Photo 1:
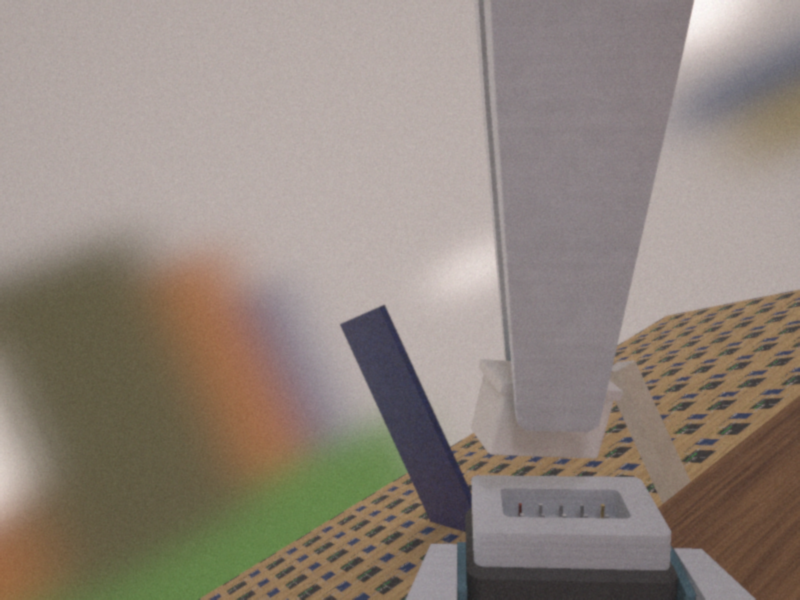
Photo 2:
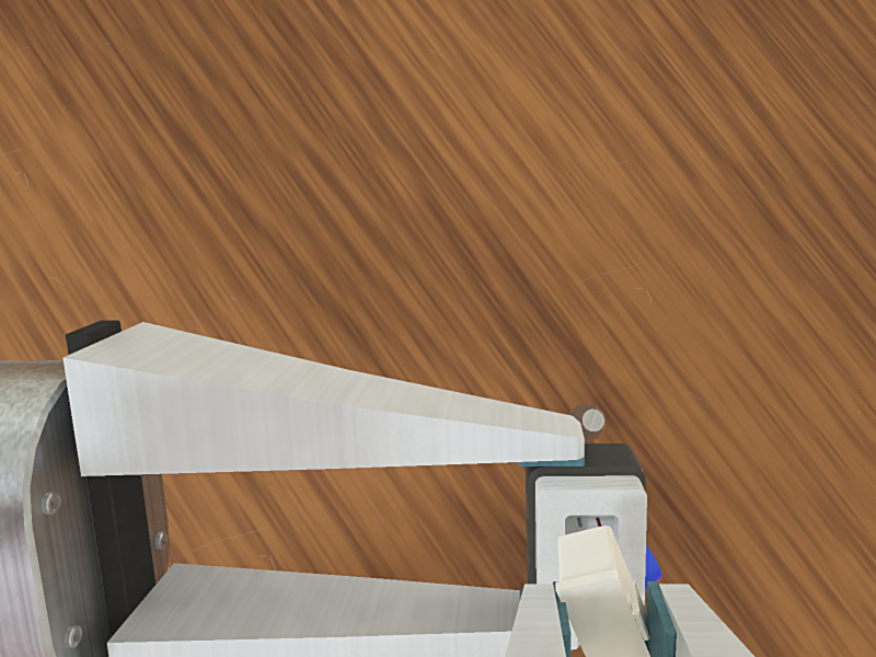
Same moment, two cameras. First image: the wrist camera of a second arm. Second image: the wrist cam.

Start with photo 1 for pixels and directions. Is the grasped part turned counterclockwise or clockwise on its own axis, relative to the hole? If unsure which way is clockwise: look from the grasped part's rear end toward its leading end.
Counterclockwise
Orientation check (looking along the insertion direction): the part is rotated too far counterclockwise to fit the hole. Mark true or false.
True
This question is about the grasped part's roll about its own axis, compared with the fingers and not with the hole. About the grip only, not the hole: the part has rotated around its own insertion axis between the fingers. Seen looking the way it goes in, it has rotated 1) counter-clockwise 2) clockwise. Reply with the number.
1
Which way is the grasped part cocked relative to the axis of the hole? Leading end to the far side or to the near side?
Far side
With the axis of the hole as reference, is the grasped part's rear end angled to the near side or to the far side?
Near side
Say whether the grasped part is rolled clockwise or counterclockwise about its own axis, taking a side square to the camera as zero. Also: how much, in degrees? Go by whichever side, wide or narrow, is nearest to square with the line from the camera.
Counterclockwise, 31.5°
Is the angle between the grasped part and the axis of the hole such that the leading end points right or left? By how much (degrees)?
Left, 12.6°
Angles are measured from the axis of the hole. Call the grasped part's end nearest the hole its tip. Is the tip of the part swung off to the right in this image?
No.
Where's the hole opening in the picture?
(562, 502)
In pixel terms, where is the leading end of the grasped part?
(533, 443)
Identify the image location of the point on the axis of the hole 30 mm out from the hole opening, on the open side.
(565, 361)
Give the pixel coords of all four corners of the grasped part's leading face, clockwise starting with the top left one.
(469, 427), (573, 432), (599, 459), (488, 455)
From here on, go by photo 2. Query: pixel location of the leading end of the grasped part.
(601, 574)
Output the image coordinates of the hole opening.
(591, 566)
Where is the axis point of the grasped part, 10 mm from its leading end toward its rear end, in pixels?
(605, 613)
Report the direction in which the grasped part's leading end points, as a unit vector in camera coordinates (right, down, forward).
[0.11, -0.42, 0.90]
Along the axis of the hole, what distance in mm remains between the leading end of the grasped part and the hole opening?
13 mm
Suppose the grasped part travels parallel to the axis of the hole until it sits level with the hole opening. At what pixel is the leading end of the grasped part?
(592, 541)
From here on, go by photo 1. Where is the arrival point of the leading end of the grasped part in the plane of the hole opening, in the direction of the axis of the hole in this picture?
(533, 502)
